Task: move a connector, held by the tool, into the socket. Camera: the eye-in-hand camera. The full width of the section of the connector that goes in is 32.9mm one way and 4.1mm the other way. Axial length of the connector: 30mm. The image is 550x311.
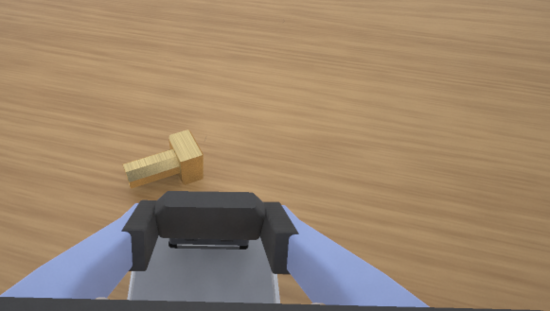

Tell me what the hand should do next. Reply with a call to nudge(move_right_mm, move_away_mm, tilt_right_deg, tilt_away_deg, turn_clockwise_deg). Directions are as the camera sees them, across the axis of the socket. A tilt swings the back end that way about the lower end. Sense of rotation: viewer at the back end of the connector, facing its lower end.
nudge(-0.3, -0.1, 0, 0, 0)
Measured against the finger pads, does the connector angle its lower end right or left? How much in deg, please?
0°
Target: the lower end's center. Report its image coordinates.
[208, 240]
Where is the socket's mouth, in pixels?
[208, 243]
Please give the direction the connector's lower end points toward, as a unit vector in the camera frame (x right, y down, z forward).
[0.02, 0.60, 0.80]
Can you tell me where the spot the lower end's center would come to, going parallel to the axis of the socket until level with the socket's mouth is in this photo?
[208, 243]
